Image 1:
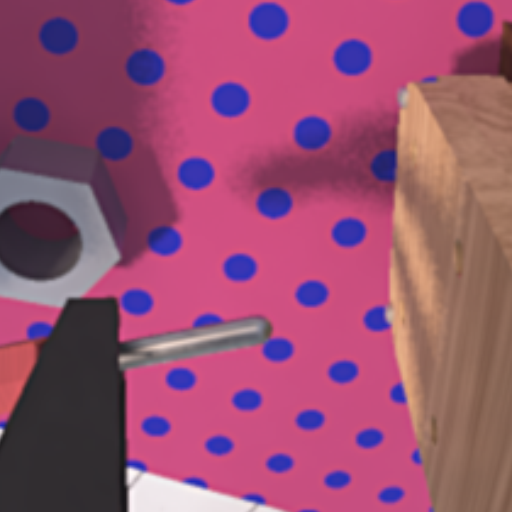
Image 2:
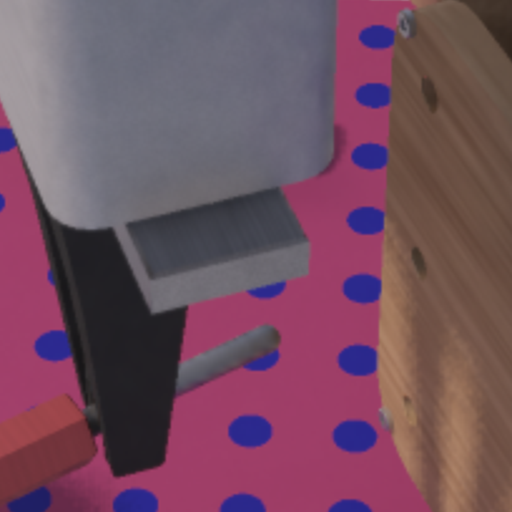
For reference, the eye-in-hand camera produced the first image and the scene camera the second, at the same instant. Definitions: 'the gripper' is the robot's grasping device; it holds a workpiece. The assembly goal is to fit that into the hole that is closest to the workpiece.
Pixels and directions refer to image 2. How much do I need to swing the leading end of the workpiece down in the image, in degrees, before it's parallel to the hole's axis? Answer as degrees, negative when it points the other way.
8
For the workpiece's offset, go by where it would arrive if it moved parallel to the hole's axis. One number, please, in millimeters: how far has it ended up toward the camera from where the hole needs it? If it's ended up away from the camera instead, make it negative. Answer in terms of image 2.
+8.3 mm
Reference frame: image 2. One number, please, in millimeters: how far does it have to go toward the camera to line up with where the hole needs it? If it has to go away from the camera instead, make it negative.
-8.3 mm
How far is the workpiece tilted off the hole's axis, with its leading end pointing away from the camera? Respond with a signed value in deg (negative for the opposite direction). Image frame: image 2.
7
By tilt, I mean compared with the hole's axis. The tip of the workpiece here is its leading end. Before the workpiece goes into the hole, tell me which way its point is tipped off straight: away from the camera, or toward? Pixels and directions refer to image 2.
Away
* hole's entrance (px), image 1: (458, 257)
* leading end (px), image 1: (272, 327)
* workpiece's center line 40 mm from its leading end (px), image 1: (19, 375)
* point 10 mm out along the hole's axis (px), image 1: (391, 259)
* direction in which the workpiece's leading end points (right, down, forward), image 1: [0.97, -0.18, -0.15]
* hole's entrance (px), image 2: (418, 263)
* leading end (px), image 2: (278, 333)
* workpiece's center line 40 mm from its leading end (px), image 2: (46, 443)
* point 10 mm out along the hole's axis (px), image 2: (360, 281)
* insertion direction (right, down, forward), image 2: [0.92, -0.29, 0.25]
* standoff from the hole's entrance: 27.5 mm
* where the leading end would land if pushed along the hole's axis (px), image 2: (443, 283)
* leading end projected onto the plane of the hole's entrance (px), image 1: (457, 318)
